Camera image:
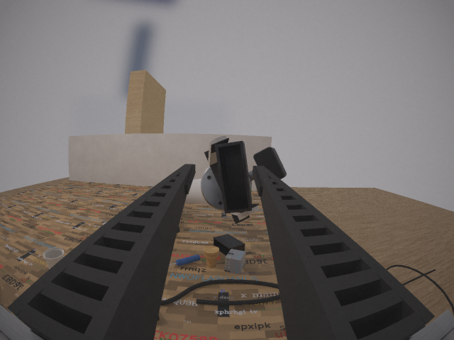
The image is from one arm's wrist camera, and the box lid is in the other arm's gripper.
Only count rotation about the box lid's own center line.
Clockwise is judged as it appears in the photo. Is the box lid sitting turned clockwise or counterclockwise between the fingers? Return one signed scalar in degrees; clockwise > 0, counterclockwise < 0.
17.5
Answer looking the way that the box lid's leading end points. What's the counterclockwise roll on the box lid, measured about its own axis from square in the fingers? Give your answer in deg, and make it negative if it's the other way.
17.5
